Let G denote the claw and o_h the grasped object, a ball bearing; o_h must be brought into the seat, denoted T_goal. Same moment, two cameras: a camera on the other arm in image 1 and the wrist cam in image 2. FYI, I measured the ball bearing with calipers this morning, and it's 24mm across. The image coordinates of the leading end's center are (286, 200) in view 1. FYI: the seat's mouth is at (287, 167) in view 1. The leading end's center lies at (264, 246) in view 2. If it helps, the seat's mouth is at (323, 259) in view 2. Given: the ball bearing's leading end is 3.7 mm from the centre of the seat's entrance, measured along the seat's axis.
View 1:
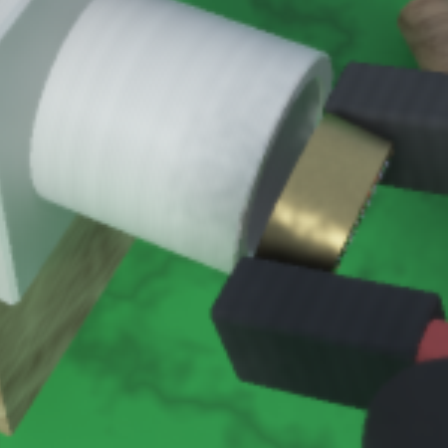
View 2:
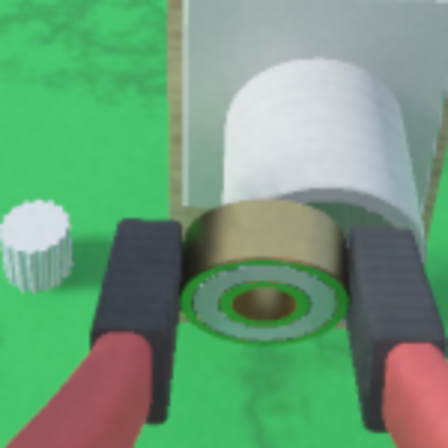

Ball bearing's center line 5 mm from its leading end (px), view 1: (323, 217)
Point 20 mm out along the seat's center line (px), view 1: (429, 220)
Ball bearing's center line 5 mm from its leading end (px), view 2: (264, 277)
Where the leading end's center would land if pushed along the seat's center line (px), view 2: (264, 227)
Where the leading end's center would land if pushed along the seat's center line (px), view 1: (259, 189)
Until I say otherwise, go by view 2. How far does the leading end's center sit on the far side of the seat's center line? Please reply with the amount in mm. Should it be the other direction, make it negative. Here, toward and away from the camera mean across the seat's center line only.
-7.6
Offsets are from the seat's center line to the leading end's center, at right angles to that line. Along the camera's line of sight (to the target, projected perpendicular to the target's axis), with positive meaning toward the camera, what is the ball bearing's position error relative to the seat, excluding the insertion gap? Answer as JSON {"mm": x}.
{"mm": 7.6}
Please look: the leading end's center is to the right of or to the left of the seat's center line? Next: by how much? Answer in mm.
Left, 8.8 mm
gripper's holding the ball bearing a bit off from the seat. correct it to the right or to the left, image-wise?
to the right
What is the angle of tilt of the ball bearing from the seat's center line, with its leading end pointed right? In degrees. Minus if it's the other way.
0
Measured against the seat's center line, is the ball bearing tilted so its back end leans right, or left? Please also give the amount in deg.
0°
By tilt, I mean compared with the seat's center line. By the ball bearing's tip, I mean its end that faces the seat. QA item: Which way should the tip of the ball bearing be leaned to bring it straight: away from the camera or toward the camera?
The tip should be leaned 9° away from the camera.
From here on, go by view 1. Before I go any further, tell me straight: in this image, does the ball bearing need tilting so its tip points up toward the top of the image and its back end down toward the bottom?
No
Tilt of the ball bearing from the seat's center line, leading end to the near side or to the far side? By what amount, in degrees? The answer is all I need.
Near side, 7°
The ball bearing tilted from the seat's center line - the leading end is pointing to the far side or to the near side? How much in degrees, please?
Near side, 7°
